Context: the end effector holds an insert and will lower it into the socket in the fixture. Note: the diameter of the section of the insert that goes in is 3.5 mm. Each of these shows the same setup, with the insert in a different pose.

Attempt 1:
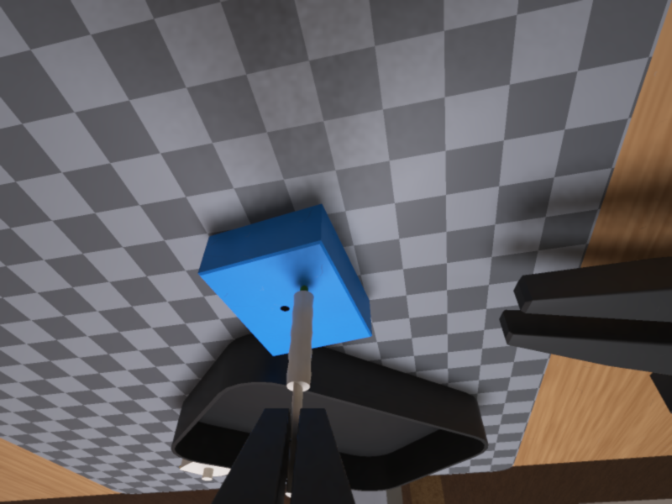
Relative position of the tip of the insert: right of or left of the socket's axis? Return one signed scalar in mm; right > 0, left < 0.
7.4

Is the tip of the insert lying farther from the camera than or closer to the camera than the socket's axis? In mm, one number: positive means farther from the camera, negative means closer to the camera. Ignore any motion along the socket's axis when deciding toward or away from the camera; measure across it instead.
-15.8

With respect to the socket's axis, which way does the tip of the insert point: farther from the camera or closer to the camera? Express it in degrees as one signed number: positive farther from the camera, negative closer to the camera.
0.0

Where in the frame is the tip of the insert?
(304, 287)

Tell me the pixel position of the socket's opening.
(284, 308)

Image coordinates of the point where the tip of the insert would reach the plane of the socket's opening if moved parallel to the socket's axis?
(304, 286)

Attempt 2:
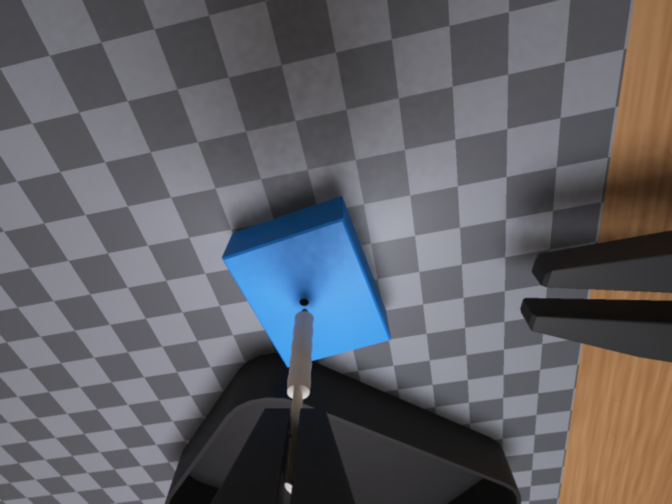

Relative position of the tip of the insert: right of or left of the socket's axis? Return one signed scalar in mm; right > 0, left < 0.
0.6

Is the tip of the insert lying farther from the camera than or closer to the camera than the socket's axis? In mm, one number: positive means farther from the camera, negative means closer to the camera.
1.8

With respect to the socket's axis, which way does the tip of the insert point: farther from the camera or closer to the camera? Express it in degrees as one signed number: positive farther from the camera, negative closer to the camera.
-0.1

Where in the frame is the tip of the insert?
(304, 310)

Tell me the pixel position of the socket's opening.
(304, 302)

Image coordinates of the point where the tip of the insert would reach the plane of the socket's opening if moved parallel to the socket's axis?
(305, 305)

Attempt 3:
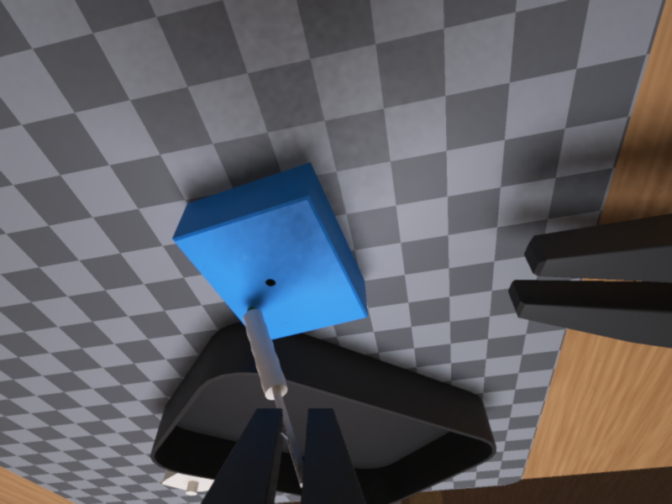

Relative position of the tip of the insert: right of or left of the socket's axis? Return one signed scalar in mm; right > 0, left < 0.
-6.3

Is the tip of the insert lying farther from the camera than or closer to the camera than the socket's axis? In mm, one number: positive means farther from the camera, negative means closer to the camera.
17.0

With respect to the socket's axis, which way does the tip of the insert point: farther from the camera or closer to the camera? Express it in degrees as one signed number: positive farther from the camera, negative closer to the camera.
11.1

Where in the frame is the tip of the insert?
(250, 308)

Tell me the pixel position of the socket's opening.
(270, 282)

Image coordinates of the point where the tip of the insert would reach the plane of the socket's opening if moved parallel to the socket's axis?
(250, 307)
